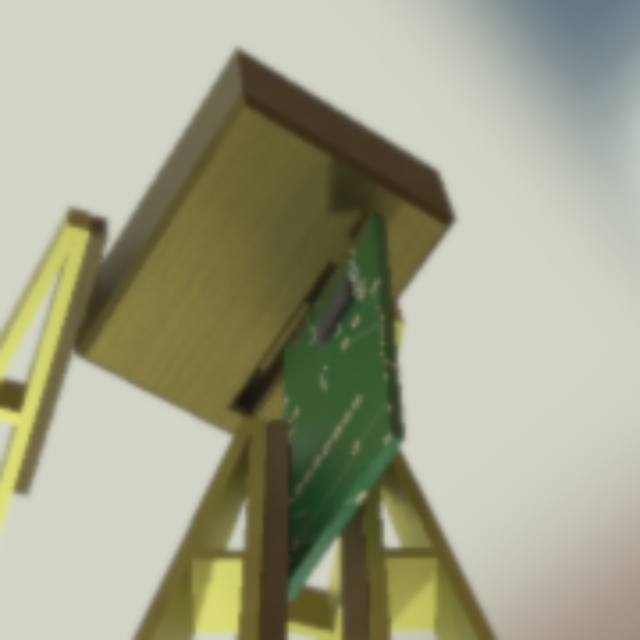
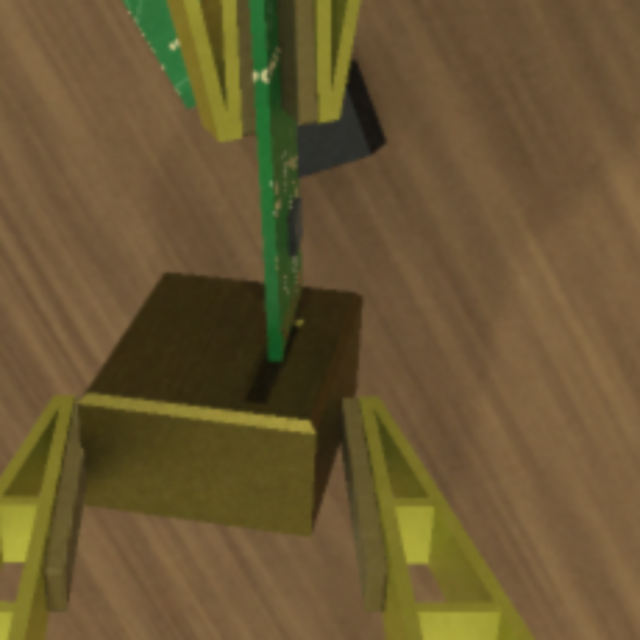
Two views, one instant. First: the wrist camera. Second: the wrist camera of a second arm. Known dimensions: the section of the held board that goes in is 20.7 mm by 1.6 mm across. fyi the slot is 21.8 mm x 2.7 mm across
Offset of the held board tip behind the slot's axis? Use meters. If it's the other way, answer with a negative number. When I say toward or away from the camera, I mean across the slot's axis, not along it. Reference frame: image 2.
0.009

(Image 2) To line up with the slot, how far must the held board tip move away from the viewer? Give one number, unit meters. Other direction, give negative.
-0.009

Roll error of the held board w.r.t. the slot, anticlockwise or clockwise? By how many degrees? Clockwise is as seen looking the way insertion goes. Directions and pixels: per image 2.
3.2° anticlockwise

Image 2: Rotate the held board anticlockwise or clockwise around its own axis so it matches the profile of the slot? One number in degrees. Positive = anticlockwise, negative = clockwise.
-3.2

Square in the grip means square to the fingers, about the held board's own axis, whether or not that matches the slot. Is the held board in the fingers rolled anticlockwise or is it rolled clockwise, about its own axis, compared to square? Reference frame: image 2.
clockwise

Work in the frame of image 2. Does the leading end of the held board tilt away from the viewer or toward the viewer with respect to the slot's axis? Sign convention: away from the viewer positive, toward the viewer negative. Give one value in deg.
1.5

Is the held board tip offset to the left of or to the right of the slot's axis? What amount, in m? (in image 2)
0.002 m right
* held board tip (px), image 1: (333, 284)
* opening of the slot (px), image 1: (290, 343)
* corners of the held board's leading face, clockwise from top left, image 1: (373, 209), (385, 215), (296, 355), (284, 349)
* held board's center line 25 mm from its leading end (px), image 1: (336, 387)
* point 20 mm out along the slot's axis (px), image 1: (303, 427)
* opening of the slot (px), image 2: (272, 358)
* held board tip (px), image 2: (286, 322)
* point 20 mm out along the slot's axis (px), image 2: (276, 210)
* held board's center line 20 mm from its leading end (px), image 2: (280, 180)
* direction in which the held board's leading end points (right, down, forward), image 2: [0.06, 0.83, 0.55]
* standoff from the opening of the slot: 0.001 m
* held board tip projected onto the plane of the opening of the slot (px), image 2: (286, 326)
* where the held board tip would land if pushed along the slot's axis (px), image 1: (333, 282)

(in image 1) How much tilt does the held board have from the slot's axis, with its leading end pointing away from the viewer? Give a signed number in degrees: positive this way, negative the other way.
0.9
